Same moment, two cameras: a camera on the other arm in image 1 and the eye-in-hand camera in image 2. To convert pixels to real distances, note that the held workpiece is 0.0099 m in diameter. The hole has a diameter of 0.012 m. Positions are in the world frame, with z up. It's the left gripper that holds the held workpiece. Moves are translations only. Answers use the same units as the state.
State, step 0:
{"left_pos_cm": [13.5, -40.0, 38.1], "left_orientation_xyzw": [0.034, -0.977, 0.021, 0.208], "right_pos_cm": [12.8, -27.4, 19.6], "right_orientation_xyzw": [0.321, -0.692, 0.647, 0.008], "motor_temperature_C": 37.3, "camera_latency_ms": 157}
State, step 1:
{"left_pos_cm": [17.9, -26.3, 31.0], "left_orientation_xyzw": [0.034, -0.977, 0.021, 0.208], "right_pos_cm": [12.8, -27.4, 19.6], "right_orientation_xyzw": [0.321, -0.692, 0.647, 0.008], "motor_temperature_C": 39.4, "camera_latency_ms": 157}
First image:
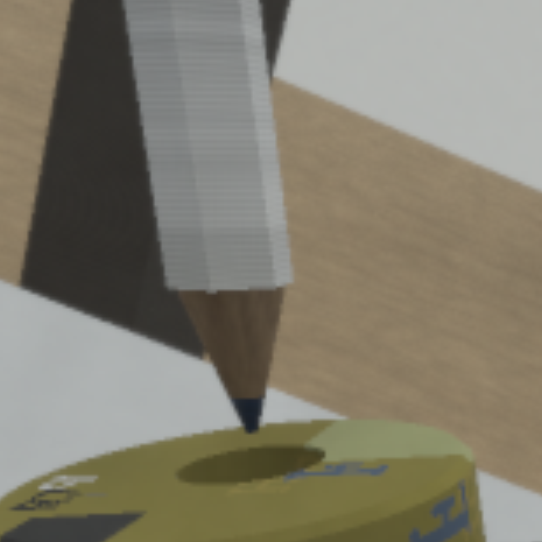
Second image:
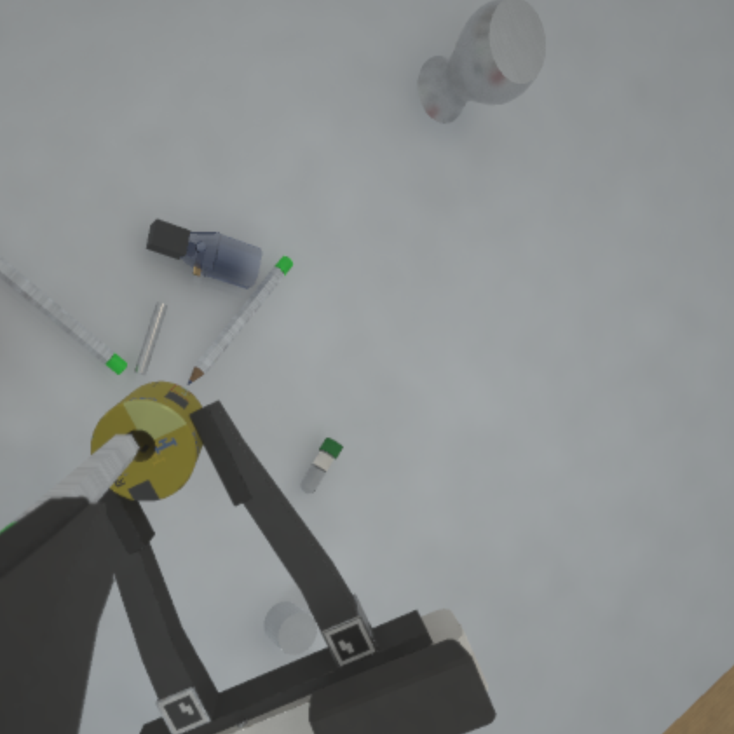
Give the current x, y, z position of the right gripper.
[12.8, -27.4, 19.6]
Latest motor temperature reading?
39.4 C
